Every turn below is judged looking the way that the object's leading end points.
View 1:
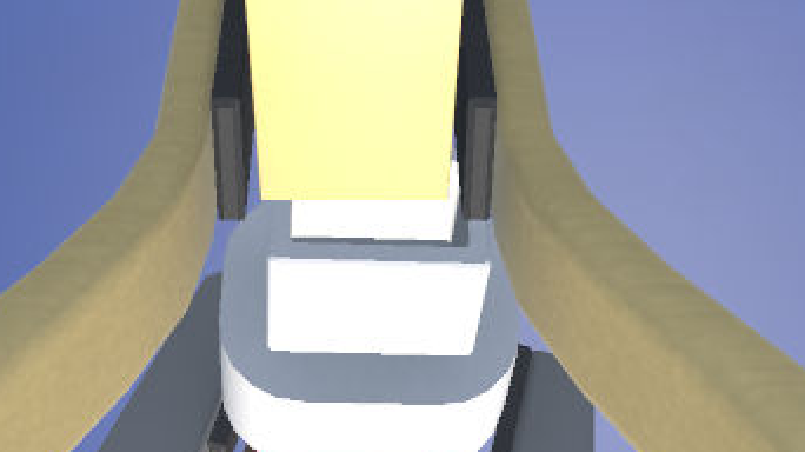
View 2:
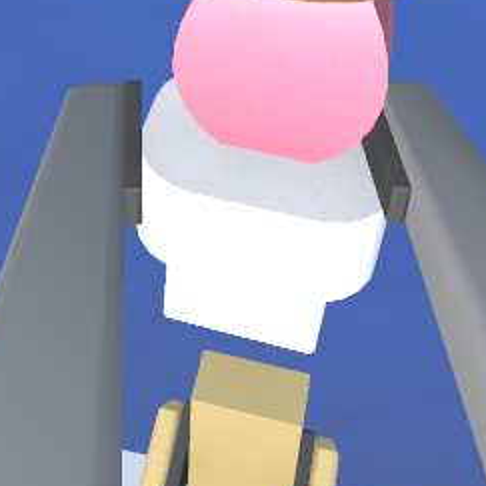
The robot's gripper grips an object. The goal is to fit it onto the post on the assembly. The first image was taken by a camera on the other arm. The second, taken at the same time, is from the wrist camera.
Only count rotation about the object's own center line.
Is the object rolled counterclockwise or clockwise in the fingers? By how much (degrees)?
clockwise, 16°
